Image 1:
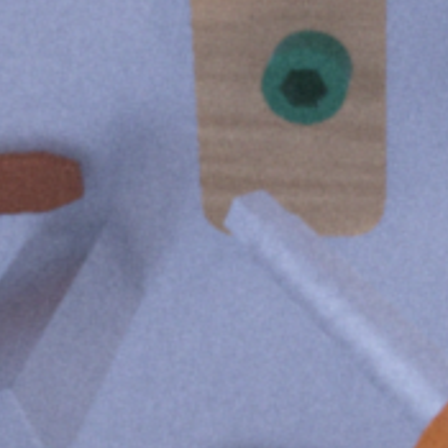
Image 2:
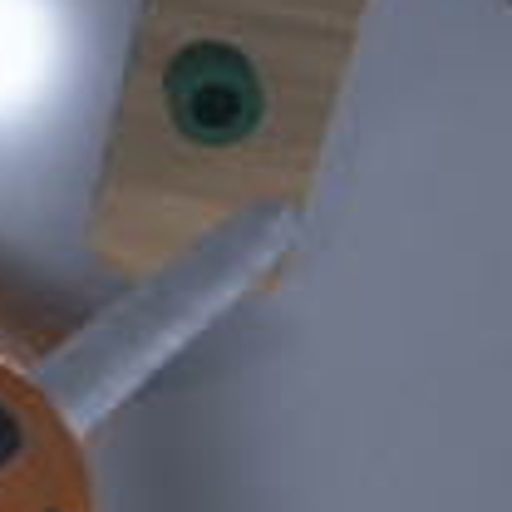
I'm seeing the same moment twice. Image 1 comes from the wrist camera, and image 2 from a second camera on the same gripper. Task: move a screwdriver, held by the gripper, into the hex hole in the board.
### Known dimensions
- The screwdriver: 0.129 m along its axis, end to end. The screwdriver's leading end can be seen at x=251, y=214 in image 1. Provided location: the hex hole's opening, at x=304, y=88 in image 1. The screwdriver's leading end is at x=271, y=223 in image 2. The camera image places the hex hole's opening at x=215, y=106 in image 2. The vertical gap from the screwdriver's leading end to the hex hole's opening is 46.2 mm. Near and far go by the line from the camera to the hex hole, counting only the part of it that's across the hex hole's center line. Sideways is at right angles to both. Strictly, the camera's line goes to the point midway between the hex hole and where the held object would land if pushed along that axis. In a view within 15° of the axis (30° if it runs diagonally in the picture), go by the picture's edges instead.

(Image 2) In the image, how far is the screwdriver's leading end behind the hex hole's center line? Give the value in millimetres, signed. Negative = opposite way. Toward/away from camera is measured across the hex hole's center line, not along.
-1.2
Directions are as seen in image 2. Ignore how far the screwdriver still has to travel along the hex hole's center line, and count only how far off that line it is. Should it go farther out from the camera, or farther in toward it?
Farther out from the camera, 1.2 mm.
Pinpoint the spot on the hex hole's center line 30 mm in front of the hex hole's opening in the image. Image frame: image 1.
x=280, y=156
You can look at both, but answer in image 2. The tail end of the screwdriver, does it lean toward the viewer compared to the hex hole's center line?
yes
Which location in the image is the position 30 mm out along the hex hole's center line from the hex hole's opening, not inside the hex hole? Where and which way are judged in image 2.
x=237, y=184
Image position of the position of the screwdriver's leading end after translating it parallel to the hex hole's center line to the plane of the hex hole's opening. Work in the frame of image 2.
x=230, y=95
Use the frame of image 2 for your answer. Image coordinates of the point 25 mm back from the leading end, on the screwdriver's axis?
x=192, y=288
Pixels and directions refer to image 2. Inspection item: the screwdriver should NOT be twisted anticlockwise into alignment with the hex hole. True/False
True
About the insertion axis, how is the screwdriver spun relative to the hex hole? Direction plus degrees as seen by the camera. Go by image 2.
CCW 5°
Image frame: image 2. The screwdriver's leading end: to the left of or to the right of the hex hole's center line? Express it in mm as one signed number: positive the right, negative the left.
+2.9
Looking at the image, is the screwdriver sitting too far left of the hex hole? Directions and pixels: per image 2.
No
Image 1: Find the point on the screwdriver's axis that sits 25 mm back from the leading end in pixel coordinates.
x=319, y=281
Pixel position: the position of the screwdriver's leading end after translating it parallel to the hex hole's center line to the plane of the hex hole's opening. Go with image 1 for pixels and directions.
x=293, y=100
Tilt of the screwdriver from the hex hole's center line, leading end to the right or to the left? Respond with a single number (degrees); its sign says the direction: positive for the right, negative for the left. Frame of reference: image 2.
+27
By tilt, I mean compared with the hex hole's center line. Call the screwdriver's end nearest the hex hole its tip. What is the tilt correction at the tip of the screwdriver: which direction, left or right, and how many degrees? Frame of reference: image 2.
Left, 27°
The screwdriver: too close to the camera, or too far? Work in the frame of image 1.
Too far
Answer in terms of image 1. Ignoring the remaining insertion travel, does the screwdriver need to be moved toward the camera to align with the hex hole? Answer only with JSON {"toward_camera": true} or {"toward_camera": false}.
{"toward_camera": true}
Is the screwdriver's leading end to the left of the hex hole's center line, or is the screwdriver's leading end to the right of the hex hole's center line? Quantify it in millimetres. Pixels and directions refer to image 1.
left, 1.1 mm
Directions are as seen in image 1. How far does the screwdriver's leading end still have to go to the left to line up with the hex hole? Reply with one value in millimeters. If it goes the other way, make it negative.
-1.1
